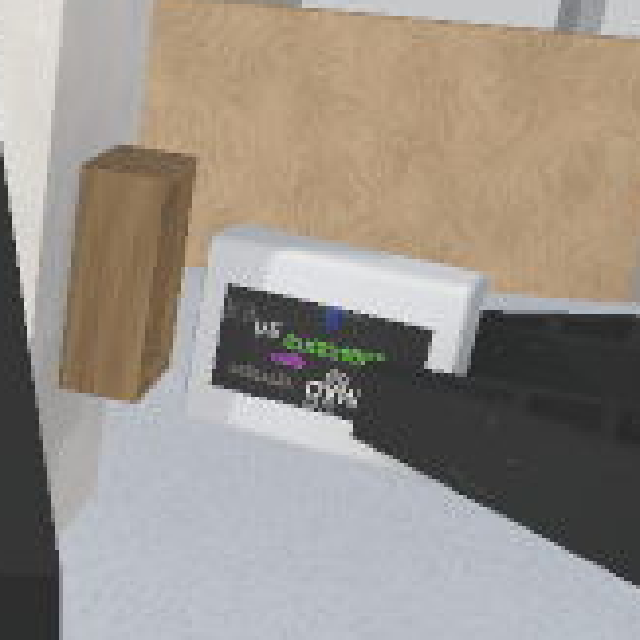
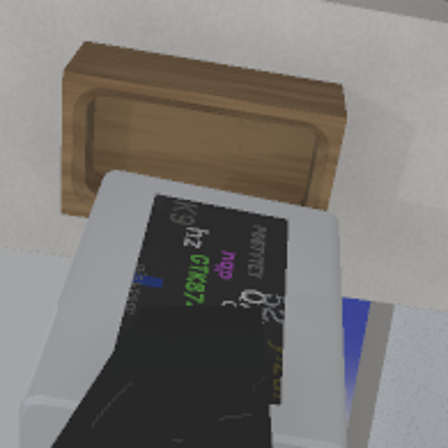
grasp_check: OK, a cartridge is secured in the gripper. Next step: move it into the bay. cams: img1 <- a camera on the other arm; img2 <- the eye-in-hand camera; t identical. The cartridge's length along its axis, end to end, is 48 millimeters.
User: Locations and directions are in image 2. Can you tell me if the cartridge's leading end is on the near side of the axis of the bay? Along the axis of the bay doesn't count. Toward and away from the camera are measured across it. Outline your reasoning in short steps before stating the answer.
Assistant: Image 2: leading end at (216, 233), bay at (198, 167)
Image 1: leading end at (209, 319), bay at (167, 279)
Let g be the gap along the axis, d the offset away from image 2's camera, and s the offset to the right in image 2
s ≈ 4.9 mm
In image 2 it looks 9.3 mm out along the axis: 0.42 g + 0.91 d - 0.04 s = 9.3
In image 1 it looks 9.4 mm out along the axis: 0.98 g - 0.21 d + 0.05 s = 9.4
Solving: g = 10.5 mm, d = 5.6 mm
=> No

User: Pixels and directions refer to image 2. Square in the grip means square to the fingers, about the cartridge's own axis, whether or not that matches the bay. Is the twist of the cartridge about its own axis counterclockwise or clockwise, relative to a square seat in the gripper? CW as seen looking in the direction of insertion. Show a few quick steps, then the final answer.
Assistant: Across its leading end, its midline runs from (104, 211) to (325, 253)
Square in the fingers, that would run from (105, 231) to (328, 235)
So it's rolled about 12° clockwise
=> Clockwise

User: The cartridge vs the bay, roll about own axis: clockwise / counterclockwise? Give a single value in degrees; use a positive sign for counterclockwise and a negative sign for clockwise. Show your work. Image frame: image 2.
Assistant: Across its leading end, its midline runs from (104, 211) to (325, 253)
Matched to the bay, that would run from (104, 216) to (326, 249)
So it's rolled about 3° clockwise
=> -3

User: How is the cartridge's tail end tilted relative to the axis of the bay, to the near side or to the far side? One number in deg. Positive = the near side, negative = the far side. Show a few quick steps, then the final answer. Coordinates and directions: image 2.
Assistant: If it were straight, the cartridge would be seen about 29° from end-on
It's seen about 35° from end-on
Its tail end leans 35 - 29 = 6° to the far side, so its leading end points to the near side
=> -6

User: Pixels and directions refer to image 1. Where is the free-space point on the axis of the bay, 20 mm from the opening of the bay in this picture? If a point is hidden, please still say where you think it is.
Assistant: (266, 298)

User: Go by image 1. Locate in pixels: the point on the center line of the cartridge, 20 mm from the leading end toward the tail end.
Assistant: (308, 343)

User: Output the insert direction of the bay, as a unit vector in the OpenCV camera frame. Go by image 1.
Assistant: [-0.93, -0.21, 0.30]

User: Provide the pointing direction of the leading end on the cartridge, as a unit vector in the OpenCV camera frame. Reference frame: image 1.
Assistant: [-0.88, -0.24, 0.40]

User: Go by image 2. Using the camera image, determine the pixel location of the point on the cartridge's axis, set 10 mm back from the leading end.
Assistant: (210, 271)

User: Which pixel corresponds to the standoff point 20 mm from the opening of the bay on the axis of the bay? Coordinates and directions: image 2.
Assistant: (185, 223)

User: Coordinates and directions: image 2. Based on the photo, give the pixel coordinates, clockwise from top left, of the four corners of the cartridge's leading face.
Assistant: (108, 169), (337, 214), (314, 290), (101, 251)

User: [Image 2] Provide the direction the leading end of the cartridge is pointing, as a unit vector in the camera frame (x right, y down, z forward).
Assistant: [0.03, -0.66, 0.75]

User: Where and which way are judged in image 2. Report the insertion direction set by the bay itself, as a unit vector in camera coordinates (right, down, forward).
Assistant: [0.01, -0.56, 0.83]

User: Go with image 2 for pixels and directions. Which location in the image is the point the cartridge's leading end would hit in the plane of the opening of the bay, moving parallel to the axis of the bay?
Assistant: (221, 203)

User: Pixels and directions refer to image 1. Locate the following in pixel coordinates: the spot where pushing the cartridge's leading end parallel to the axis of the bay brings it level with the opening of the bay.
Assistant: (156, 308)
